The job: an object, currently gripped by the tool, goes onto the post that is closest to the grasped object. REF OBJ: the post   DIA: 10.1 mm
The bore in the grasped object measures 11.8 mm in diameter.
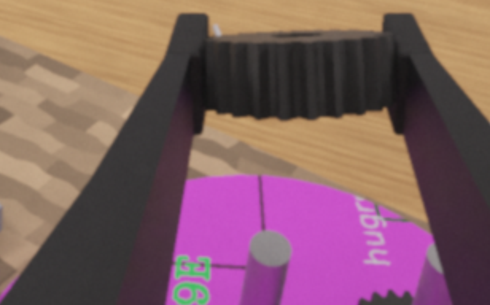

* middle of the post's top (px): [270, 247]
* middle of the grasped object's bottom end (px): [299, 101]
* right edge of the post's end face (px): [291, 253]
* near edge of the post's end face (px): [267, 265]
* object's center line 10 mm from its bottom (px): [297, 53]
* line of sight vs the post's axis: 44°
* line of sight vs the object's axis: 81°
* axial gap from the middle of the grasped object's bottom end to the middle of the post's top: 42 mm
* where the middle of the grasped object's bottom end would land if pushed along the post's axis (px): [269, 254]
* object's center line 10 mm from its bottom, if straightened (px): [307, 60]

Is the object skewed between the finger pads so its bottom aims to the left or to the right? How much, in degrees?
right, 2°

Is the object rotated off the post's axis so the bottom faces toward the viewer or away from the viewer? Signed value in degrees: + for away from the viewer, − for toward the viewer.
-24

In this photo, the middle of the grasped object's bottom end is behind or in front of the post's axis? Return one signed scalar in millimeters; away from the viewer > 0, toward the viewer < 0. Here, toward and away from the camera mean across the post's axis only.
-2

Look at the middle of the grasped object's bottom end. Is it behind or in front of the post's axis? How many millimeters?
in front, 2 mm
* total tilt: 27°
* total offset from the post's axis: 2 mm
